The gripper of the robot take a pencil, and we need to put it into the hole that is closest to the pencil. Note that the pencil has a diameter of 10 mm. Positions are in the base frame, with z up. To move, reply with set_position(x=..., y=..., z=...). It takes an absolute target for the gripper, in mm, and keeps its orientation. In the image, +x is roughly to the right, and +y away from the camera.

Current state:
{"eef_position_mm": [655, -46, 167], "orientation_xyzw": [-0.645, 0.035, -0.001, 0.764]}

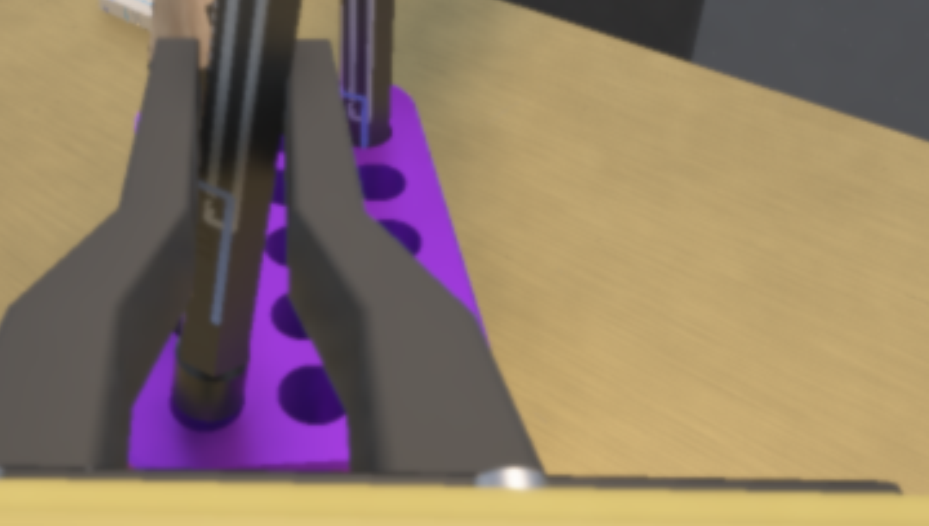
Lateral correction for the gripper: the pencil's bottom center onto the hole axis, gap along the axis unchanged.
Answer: set_position(x=655, y=-45, z=167)

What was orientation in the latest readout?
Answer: [-0.645, 0.035, -0.001, 0.764]
